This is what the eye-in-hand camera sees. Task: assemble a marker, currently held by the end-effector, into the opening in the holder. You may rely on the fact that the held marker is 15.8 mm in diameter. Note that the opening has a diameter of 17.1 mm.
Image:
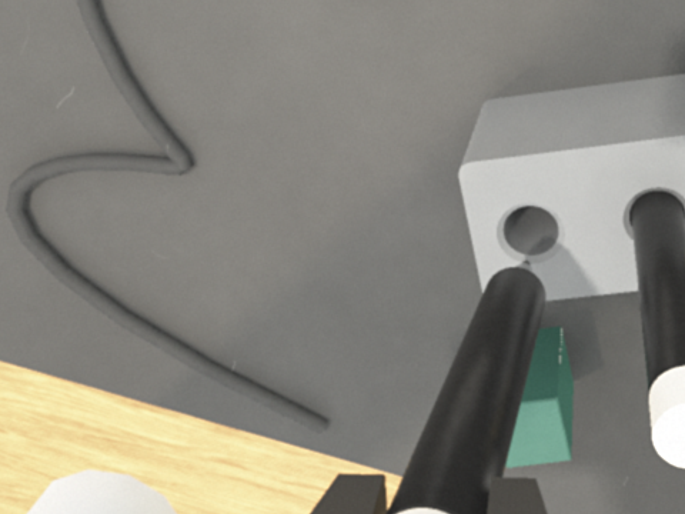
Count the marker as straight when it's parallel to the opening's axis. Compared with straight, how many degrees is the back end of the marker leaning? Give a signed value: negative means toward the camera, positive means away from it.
-9°
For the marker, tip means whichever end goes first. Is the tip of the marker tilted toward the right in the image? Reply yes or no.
yes
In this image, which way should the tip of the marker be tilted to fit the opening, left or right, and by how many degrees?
Left, 4 degrees
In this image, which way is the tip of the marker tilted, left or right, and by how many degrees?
Right, 4 degrees
